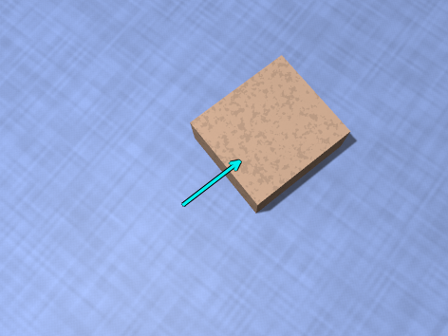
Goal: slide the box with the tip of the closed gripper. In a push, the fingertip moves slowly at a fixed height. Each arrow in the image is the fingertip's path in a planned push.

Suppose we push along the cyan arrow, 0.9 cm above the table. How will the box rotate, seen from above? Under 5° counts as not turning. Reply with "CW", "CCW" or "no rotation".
no rotation
